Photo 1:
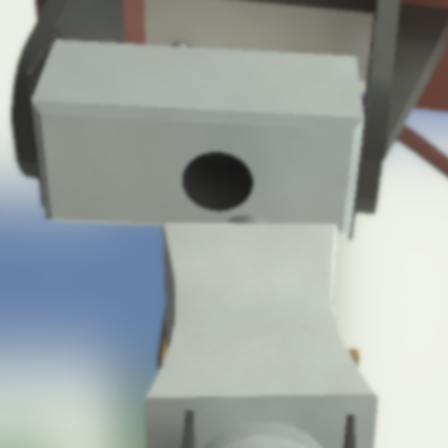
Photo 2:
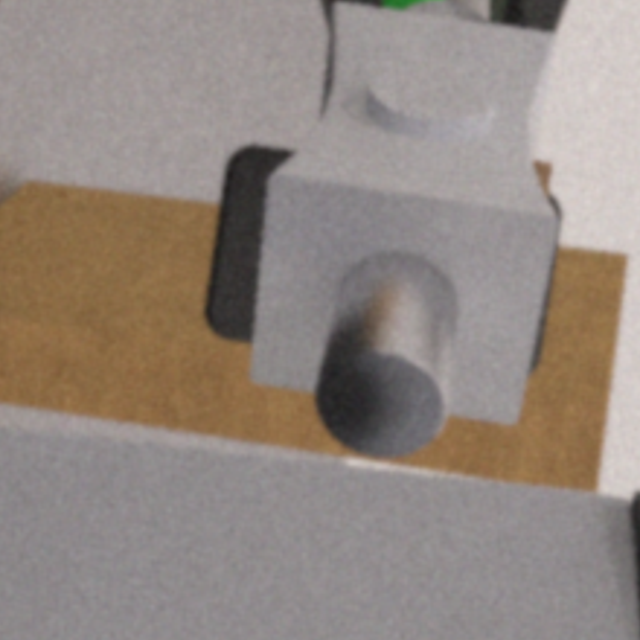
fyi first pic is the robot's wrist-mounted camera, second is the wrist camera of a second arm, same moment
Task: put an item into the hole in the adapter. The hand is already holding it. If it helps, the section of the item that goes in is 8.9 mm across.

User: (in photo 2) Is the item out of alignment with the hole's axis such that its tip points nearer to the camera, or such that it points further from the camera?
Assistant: nearer
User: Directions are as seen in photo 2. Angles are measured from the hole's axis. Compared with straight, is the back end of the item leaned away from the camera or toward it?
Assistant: Away from the camera
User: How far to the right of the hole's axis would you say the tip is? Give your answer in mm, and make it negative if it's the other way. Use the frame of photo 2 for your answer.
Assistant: 4.2
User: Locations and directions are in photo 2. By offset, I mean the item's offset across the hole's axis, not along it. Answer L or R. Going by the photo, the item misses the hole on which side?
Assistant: R
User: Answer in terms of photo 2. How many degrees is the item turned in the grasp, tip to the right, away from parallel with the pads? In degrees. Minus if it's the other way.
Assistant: -4
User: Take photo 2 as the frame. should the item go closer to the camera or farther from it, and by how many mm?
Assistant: farther from the camera, 4.1 mm
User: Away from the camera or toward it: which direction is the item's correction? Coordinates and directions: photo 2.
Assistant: Away from the camera.
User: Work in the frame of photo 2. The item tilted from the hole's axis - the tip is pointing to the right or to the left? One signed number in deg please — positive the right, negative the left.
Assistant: -3
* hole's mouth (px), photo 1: (217, 182)
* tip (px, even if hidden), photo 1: (246, 243)
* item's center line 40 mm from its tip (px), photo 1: (257, 421)
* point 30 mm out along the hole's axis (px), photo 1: (204, 326)
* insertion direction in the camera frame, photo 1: [-0.02, -0.63, 0.77]
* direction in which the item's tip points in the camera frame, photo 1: [-0.09, -0.48, 0.87]
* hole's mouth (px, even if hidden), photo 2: (298, 538)
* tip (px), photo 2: (380, 406)
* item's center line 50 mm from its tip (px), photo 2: (432, 101)
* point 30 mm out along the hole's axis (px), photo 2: (339, 237)
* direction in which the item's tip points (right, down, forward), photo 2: [-0.13, 0.49, -0.86]
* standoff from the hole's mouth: 8.4 mm
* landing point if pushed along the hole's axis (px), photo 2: (370, 505)
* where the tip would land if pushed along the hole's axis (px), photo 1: (248, 207)
